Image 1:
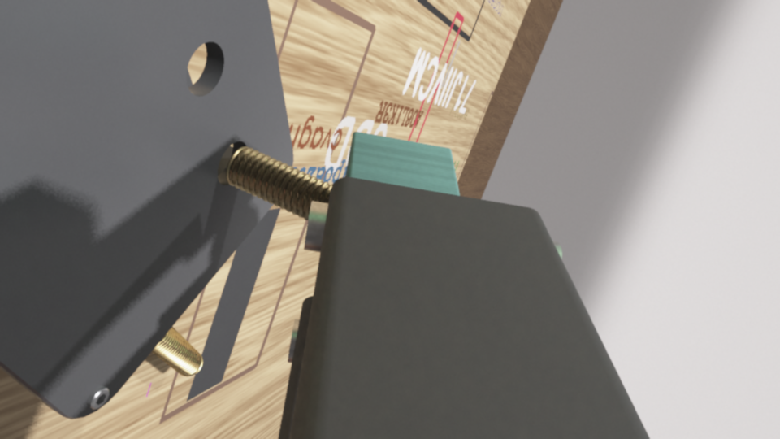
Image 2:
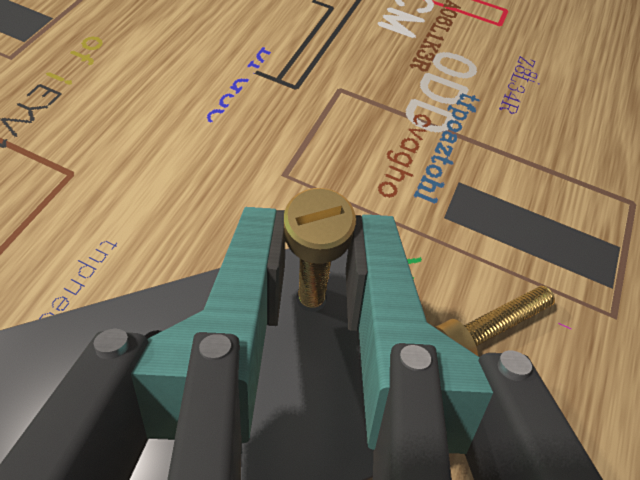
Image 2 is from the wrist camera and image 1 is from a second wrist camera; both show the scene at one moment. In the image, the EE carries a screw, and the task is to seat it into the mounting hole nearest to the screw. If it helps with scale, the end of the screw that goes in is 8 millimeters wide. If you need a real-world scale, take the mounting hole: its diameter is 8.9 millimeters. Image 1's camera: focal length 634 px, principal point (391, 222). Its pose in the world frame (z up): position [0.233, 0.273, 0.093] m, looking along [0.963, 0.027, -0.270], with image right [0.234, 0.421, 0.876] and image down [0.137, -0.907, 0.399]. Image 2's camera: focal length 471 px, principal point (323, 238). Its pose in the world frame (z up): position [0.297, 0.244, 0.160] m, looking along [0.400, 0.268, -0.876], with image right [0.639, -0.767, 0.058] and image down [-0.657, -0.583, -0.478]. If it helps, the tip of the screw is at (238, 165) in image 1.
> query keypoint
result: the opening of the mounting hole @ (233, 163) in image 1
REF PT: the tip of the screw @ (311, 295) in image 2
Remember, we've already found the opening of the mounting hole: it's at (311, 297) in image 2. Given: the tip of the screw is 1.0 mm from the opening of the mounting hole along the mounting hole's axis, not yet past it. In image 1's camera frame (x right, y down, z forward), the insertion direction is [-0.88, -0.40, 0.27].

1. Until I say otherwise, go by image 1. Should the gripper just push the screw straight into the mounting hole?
Yes. It's lined up and straight, so push it straight in.
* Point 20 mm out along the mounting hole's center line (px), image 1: (323, 205)
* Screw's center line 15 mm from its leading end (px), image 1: (306, 196)
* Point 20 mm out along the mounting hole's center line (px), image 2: (314, 268)
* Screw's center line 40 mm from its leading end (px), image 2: (319, 225)
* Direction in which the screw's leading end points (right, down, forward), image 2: [-0.06, 0.49, 0.87]
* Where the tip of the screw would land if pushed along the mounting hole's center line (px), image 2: (311, 296)
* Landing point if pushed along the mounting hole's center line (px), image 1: (233, 163)
